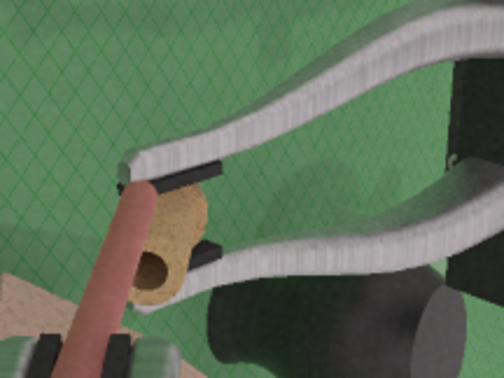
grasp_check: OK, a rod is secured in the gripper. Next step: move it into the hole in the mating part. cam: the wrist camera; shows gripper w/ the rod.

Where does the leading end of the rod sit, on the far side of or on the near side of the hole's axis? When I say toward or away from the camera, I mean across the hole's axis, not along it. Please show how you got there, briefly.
Tip at (139, 197), hole at (146, 271)
Gap along the axis ≈ 0.1 mm
Pushed straight in, it lands at (140, 196)
Its miss has a component of 69.5 px to the near side
Scale that way ≈ 6.23 px/mm
Offset = 69.5 / 6.23 = 11.2 mm
Answer: near side
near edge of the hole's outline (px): (152, 252)
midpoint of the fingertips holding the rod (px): (87, 348)
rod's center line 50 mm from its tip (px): (82, 362)
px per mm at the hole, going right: 6.7
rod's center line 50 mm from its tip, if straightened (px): (82, 362)
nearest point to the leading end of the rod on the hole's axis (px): (146, 271)
